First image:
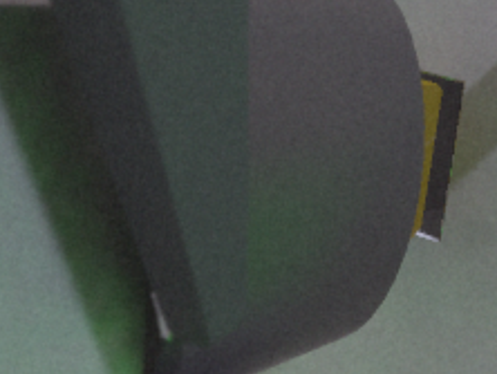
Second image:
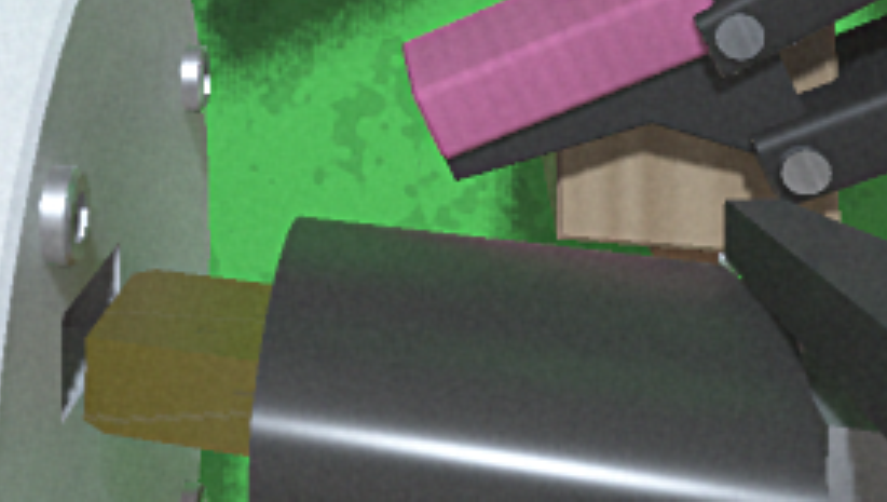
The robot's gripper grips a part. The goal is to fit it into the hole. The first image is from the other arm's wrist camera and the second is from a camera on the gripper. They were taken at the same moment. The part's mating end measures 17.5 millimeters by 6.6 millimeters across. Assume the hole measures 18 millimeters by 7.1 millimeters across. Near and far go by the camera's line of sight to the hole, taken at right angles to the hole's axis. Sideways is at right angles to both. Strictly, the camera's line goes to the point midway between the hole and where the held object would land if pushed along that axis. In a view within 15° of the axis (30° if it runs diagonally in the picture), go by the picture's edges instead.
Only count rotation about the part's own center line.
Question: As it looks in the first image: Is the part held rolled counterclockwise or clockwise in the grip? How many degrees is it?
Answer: 3° clockwise
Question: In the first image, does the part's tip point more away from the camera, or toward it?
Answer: away
